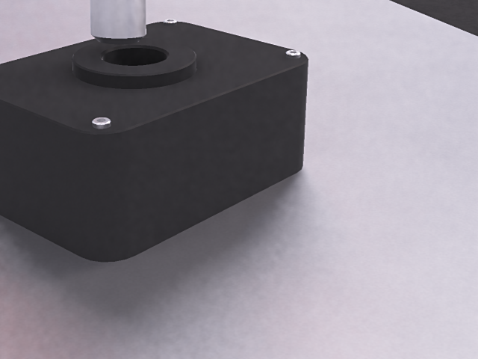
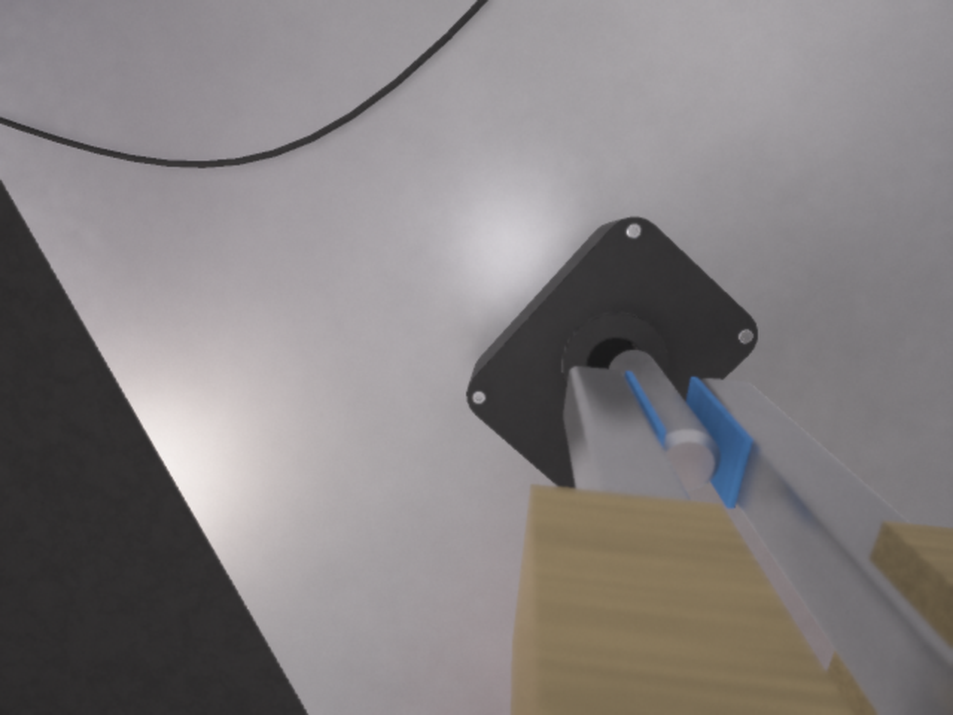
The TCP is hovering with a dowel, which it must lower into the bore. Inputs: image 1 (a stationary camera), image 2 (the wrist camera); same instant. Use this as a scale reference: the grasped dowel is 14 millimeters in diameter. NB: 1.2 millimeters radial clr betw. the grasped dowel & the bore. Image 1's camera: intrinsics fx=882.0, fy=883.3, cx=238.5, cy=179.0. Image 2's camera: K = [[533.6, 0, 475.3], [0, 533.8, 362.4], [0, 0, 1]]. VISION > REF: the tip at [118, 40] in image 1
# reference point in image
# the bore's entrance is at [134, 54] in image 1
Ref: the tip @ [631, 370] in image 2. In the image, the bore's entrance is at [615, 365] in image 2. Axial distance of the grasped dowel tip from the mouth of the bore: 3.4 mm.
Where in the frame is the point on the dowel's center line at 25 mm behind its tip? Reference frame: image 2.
[650, 403]
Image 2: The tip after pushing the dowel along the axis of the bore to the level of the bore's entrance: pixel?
[628, 368]
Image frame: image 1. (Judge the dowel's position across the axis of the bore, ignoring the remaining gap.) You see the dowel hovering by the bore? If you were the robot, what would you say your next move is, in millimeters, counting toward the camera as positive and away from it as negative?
+1.2 mm
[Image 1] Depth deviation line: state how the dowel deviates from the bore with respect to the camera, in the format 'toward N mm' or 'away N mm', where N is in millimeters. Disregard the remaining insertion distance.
away 1.2 mm
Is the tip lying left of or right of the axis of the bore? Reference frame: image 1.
Left
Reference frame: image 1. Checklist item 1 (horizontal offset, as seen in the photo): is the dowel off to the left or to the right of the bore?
Left
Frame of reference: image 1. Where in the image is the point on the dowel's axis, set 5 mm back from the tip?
[118, 20]
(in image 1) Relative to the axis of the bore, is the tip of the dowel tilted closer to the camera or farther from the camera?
Closer
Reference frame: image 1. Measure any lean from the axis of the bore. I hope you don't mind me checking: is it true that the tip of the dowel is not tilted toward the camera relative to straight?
No
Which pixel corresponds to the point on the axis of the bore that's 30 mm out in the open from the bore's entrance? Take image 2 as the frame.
[638, 391]
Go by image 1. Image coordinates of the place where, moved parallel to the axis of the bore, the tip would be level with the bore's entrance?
[119, 53]
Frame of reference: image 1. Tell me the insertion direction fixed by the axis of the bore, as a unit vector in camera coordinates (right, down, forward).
[-0.02, 0.90, 0.43]
